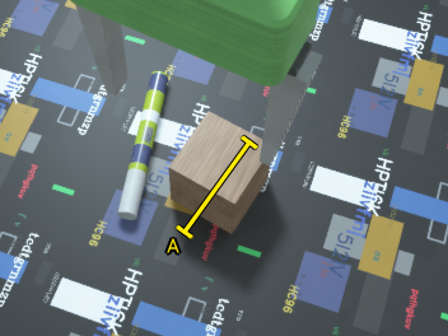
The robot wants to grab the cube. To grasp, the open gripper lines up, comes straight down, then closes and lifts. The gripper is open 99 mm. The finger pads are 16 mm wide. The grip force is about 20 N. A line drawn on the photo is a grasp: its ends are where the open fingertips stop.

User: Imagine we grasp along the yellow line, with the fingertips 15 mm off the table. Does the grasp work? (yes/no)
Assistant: yes
